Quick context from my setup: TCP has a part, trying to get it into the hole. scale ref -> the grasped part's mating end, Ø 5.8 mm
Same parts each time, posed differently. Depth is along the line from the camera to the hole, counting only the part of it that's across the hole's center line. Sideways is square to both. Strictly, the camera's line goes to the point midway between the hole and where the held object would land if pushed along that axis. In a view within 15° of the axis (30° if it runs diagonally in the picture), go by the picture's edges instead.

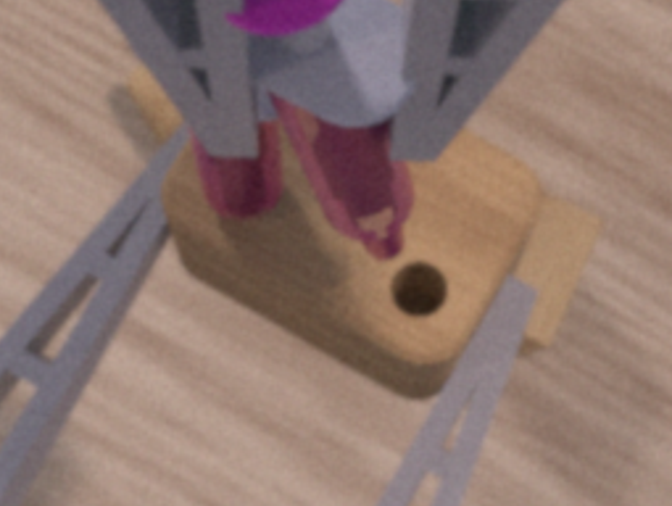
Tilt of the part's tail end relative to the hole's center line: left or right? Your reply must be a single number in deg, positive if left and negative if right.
7
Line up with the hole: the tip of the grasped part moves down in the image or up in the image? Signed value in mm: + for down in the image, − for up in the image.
2.6
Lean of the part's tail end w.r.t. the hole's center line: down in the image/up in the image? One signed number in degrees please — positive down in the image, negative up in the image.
0
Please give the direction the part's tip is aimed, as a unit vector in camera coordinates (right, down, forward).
[0.13, 0.27, 0.95]
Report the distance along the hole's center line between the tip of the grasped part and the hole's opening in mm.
Hard to tell when looking along the axis: probably 7 to 30 mm. A look from the side would settle it.

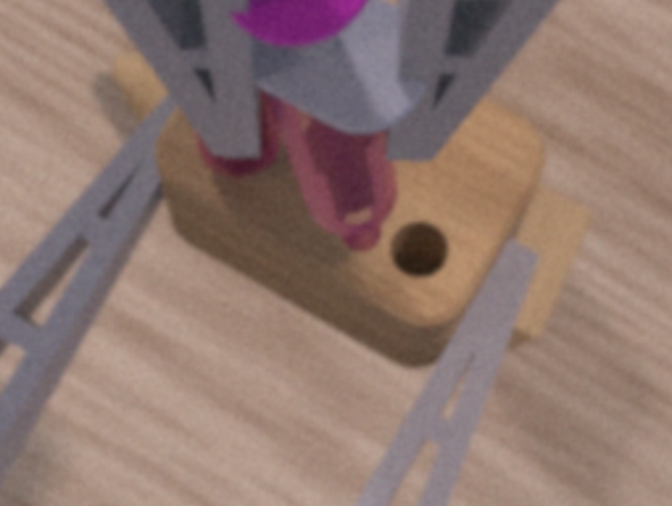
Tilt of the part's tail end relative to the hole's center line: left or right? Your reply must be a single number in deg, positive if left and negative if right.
5
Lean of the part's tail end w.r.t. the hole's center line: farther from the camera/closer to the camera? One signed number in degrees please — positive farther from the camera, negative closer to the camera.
-3
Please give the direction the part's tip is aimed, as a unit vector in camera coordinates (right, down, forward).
[0.08, 0.25, 0.97]
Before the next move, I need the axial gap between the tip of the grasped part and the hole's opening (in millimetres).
5.9

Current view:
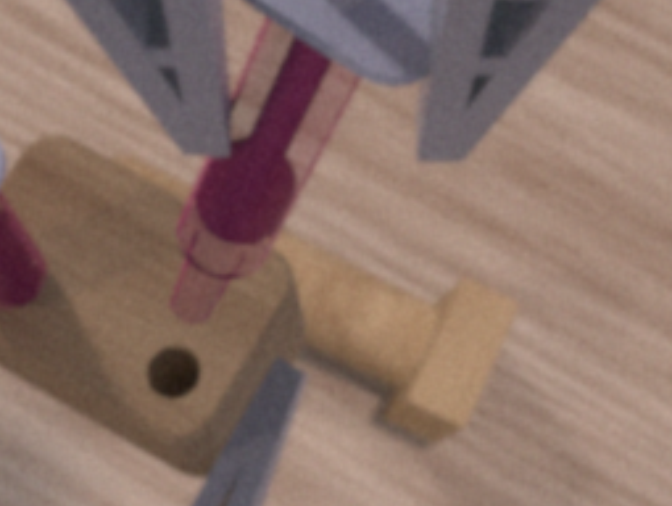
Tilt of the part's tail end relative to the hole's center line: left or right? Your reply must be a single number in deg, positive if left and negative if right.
-20
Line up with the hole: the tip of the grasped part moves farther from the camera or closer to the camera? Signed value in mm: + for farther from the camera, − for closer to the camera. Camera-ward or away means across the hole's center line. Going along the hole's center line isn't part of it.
2.6
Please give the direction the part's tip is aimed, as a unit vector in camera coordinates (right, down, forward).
[-0.26, 0.44, 0.86]
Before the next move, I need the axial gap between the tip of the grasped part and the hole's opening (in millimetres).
29.8

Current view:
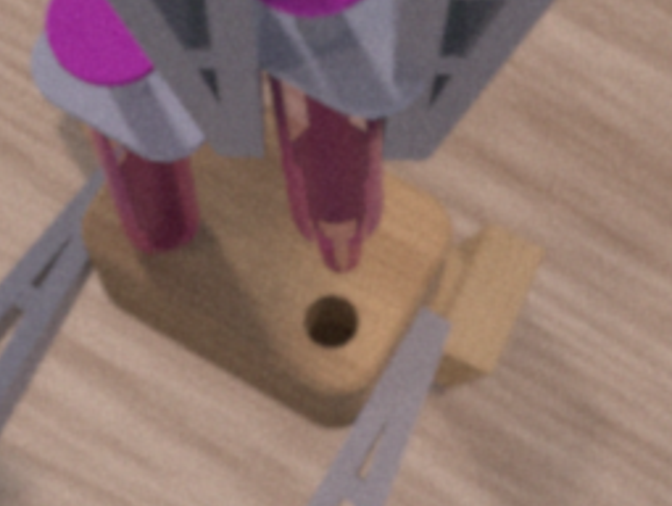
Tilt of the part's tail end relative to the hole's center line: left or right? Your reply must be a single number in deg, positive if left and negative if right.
3
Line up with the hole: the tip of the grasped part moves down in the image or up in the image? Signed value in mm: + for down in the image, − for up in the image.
3.2
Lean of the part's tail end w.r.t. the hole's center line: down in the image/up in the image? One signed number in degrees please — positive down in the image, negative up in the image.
-1
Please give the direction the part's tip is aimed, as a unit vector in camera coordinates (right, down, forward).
[0.04, 0.30, 0.95]
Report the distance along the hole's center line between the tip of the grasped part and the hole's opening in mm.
Hard to tell when looking along the axis: probably 14 to 38 mm. A look from the side would settle it.

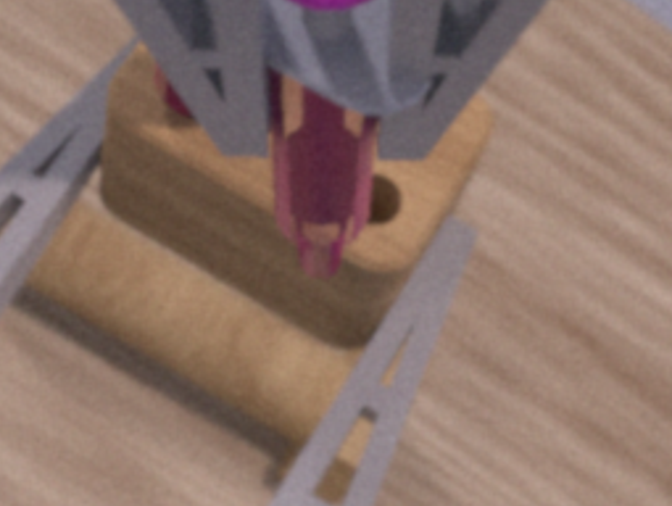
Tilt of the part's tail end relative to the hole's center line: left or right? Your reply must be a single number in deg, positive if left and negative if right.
5
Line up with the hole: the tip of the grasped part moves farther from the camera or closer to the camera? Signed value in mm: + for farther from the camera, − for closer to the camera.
10.4
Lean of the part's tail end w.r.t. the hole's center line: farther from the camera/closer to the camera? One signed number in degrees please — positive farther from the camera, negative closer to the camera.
-10
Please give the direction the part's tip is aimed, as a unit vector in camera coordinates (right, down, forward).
[-0.01, 0.32, 0.95]
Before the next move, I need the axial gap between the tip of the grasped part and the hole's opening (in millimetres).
1.3

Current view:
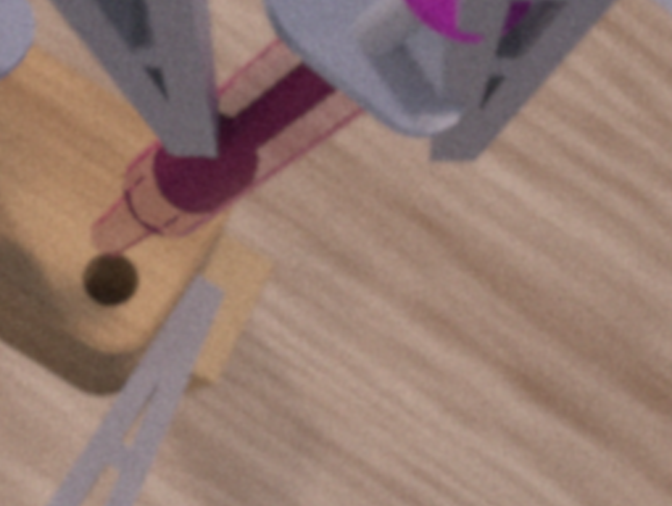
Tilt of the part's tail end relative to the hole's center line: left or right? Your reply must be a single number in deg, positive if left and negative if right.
-15
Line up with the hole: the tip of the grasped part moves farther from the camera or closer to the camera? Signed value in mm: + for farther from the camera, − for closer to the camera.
0.9
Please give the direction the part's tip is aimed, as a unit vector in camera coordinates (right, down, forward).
[-0.44, 0.26, 0.86]
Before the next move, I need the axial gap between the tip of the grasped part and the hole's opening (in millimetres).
18.5

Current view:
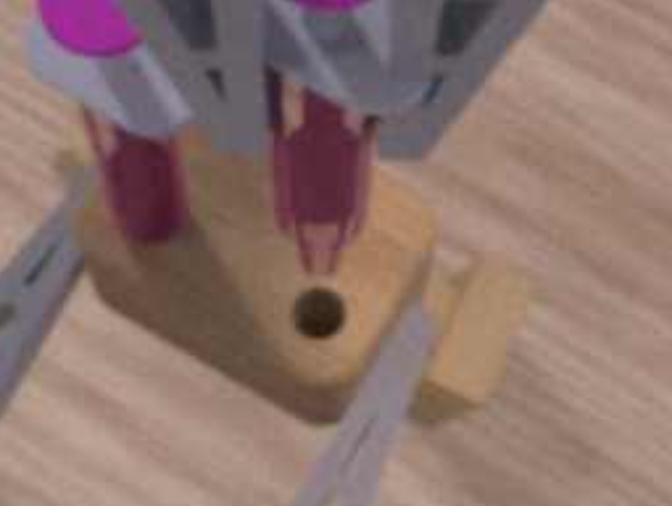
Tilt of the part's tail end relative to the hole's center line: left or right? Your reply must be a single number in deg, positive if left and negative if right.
0
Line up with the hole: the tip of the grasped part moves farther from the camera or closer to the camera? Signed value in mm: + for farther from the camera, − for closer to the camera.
0.0
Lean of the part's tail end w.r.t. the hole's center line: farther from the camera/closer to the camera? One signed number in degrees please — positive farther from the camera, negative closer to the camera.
0
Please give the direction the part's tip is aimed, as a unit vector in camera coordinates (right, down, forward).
[-0.01, 0.32, 0.95]
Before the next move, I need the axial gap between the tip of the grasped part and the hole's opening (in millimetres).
22.0

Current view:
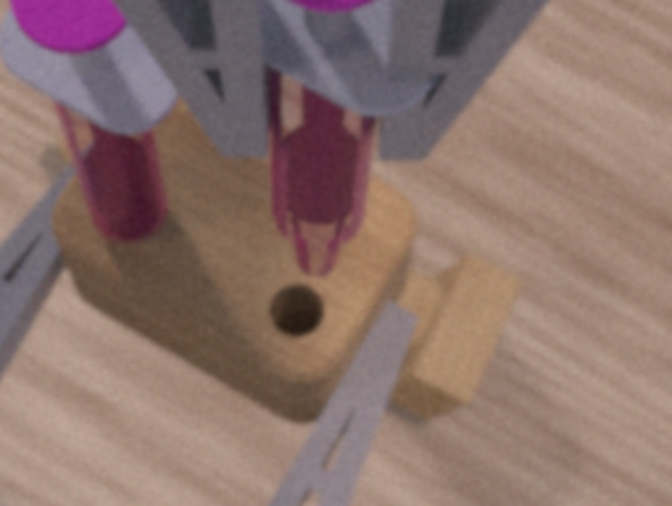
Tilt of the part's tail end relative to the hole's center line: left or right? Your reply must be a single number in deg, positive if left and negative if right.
0
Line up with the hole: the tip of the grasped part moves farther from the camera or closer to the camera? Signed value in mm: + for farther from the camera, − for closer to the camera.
0.2
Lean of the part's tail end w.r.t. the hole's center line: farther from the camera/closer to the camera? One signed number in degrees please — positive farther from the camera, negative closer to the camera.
0
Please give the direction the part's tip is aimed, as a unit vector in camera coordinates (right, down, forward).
[-0.02, 0.31, 0.95]
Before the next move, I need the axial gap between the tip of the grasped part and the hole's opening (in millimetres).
22.1
